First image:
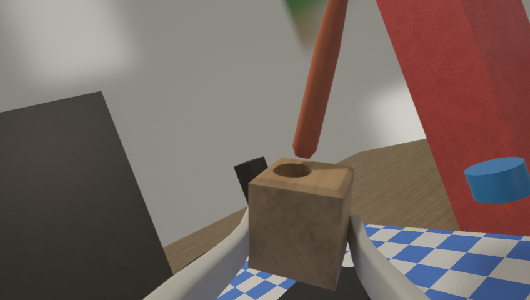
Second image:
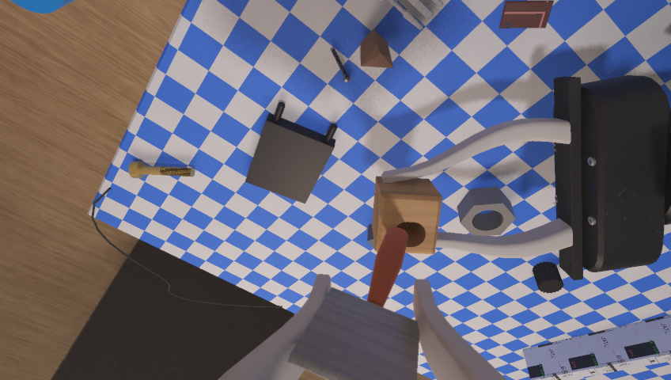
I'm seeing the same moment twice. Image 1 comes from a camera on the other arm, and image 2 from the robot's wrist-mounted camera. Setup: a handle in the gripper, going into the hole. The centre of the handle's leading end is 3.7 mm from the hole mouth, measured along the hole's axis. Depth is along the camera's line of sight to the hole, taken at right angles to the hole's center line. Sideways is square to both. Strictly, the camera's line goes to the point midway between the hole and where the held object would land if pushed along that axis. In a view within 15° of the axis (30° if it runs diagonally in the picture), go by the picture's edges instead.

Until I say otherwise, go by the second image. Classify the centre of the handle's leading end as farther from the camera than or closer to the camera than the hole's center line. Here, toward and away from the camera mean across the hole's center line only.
closer
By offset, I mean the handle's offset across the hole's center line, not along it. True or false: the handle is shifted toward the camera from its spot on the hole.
True
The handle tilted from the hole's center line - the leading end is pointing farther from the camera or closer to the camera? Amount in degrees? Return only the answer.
farther, 12°
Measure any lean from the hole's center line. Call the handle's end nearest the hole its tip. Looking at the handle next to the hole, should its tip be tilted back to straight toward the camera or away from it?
Its tip should be tilted back toward the camera.
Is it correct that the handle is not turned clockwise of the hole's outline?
No
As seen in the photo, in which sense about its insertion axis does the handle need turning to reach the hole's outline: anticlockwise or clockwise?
anticlockwise
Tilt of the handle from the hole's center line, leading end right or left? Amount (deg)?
right, 9°
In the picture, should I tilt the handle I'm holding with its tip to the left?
Yes
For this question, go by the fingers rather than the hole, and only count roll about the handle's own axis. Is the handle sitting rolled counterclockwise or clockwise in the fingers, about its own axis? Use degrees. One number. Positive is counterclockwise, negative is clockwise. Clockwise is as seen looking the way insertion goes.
-16
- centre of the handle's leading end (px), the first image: [302, 157]
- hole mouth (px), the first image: [292, 169]
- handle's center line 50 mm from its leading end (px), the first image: [330, 35]
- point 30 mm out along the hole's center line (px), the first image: [296, 93]
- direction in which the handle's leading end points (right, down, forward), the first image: [-0.21, 0.97, 0.09]
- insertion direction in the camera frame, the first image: [-0.02, 0.97, 0.26]
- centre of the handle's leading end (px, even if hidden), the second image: [397, 233]
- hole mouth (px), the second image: [409, 234]
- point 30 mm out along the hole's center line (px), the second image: [419, 260]
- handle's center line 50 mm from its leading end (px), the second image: [387, 265]
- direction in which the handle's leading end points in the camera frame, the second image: [0.24, -0.16, 0.96]
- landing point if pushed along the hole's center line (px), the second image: [396, 230]
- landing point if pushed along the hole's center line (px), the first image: [301, 165]
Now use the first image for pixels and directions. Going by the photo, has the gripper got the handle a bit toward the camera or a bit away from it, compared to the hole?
A bit away from the camera, 6.3 mm.
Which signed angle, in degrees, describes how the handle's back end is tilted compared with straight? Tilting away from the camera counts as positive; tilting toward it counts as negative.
+11°
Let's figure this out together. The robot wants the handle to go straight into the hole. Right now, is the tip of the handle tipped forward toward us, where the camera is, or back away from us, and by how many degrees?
Forward toward us, 11 degrees.
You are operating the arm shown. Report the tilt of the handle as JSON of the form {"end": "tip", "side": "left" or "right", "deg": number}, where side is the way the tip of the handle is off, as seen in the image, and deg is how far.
{"end": "tip", "side": "left", "deg": 10}
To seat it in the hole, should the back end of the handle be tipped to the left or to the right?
left
